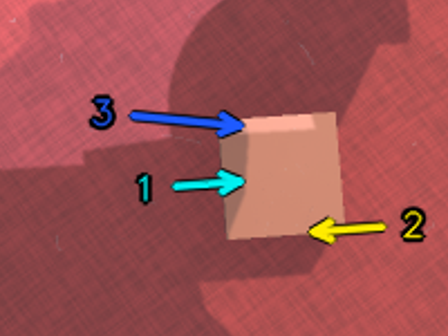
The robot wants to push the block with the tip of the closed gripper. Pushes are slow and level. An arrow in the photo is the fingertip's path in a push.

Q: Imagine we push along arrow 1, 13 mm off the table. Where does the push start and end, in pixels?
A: From (175, 186) to (239, 181)

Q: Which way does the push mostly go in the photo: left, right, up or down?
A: right

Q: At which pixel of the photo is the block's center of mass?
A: (278, 178)

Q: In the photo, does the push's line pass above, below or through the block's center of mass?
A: Through it

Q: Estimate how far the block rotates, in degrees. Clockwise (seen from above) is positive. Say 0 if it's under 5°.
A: 0
